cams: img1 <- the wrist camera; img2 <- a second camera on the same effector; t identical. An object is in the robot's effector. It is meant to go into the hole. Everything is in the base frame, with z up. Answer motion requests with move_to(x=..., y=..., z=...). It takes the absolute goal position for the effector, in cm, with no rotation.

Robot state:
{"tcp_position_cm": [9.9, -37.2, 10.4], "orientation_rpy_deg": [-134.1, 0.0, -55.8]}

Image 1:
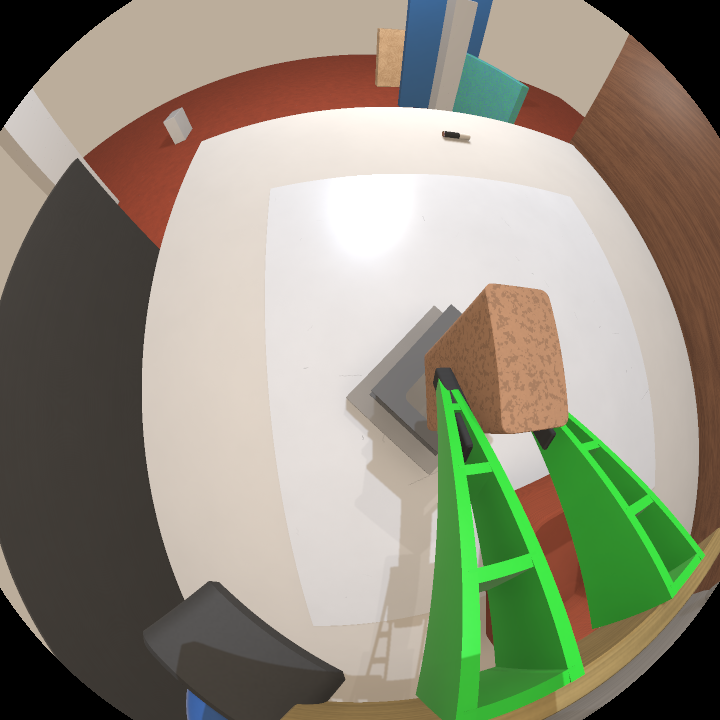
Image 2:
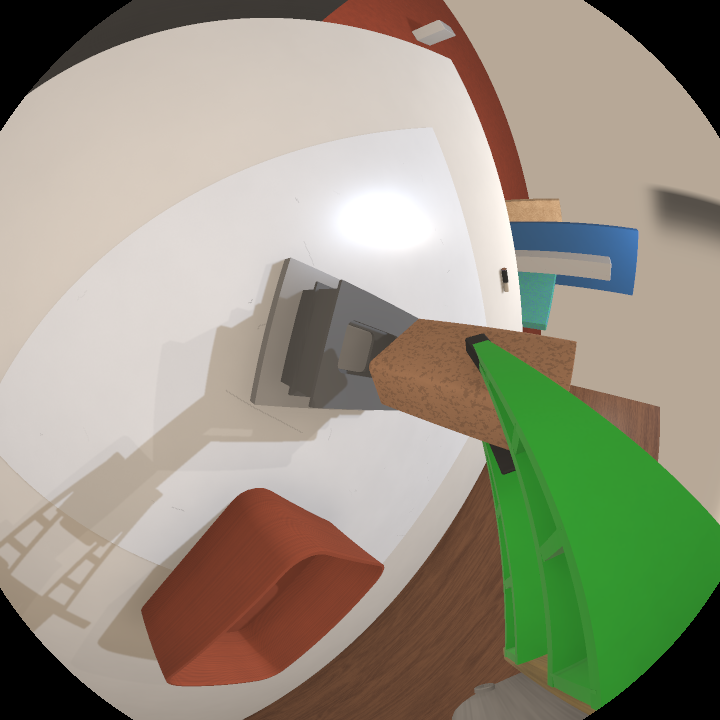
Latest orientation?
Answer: [-134.1, 0.0, -55.8]
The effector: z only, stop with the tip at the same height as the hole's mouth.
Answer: move_to(x=9.9, y=-37.2, z=7.7)
